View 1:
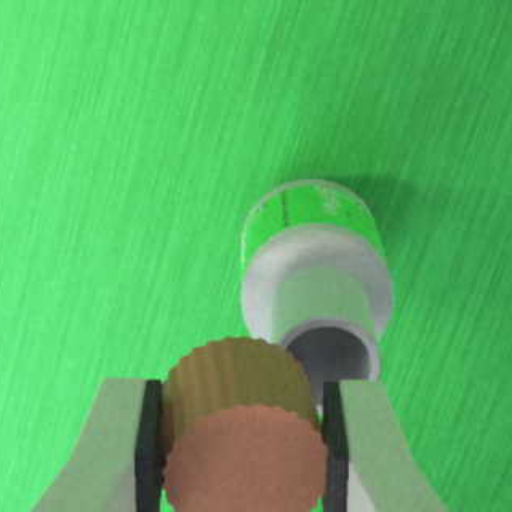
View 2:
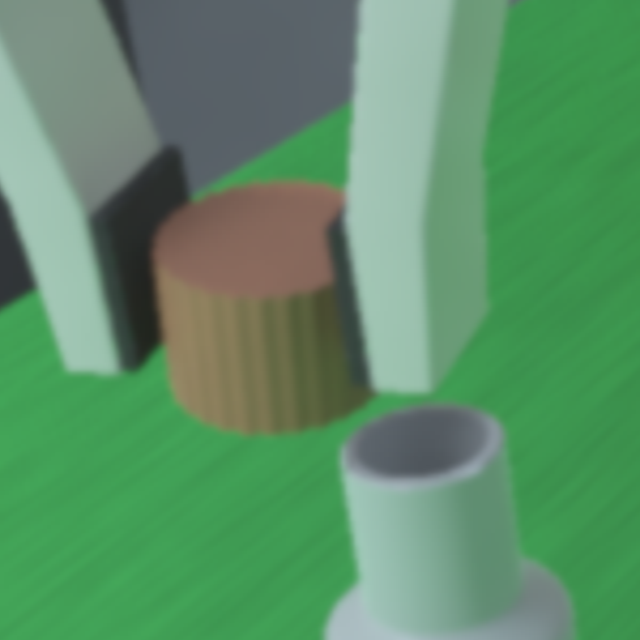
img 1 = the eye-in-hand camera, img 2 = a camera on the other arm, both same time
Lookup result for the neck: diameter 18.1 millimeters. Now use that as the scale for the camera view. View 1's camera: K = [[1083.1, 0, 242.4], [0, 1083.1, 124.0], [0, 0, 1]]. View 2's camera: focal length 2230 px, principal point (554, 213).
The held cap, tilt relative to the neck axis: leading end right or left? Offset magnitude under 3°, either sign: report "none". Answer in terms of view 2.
Left

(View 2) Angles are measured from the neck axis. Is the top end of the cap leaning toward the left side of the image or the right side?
Right side

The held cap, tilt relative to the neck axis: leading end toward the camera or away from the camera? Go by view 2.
Away

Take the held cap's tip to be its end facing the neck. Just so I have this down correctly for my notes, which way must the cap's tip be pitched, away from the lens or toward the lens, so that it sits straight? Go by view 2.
Toward

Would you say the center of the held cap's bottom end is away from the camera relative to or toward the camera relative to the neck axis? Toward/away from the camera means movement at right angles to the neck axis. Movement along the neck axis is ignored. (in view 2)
Away

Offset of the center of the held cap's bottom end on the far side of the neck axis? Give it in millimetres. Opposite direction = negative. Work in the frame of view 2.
6

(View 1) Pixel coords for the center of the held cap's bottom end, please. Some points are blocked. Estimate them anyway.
(234, 401)

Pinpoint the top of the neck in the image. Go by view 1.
(326, 366)

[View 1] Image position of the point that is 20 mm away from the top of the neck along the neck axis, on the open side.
(335, 437)

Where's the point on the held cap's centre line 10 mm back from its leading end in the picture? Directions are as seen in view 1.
(241, 442)

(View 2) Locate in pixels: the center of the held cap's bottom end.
(281, 370)

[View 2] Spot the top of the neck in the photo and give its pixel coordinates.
(422, 442)

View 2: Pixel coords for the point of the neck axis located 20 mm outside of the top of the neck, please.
(398, 279)

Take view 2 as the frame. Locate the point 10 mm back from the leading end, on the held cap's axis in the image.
(274, 293)

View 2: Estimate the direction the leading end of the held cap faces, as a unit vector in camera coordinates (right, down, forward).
[0.01, 0.86, 0.51]

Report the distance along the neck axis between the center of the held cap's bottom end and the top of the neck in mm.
9 mm

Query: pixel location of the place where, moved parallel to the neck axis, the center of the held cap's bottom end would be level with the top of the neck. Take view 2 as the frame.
(293, 439)

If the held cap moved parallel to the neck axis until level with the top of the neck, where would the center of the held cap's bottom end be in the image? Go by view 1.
(235, 372)

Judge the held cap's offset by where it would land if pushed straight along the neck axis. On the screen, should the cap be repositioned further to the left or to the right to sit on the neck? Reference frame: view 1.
It should be repositioned further to the right.

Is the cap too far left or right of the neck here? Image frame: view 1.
left

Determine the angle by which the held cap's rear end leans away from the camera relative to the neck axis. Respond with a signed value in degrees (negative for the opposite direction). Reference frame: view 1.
5

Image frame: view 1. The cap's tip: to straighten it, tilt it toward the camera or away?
Away, by 5°.
